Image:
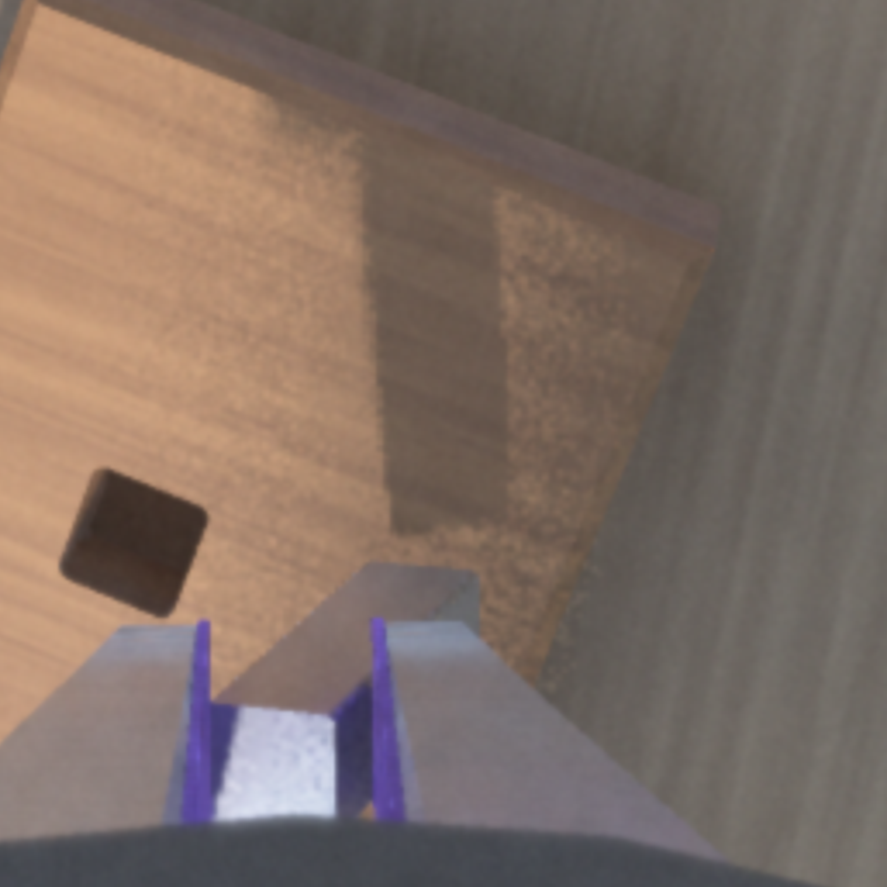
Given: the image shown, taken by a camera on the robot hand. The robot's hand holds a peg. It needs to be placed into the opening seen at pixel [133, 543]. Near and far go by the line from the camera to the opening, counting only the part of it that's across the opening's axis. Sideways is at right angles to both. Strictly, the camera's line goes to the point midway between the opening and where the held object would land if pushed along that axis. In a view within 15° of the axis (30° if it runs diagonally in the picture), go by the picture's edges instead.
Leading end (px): (421, 624)
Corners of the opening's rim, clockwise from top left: (95, 462), (212, 510), (169, 622), (54, 574)
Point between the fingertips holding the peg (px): (292, 713)
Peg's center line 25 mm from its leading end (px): (283, 760)
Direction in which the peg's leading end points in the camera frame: [0.36, -0.19, 0.91]
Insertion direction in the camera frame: [0.17, -0.18, 0.97]
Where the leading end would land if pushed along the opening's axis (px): (435, 587)
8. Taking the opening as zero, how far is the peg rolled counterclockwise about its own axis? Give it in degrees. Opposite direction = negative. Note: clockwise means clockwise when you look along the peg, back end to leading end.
21.3
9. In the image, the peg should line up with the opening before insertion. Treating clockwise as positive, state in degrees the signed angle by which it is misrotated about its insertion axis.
-21.3°
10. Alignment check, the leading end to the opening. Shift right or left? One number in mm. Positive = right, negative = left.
-18.6
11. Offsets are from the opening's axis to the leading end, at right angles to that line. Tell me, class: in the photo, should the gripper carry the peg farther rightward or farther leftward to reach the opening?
It should carry it farther leftward.
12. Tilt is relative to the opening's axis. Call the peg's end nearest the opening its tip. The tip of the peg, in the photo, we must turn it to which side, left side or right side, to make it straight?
left
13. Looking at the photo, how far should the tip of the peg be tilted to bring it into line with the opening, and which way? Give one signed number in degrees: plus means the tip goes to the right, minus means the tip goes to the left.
-9.2°
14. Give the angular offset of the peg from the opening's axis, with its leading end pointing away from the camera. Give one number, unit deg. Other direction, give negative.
-6.0
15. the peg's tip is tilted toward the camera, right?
yes
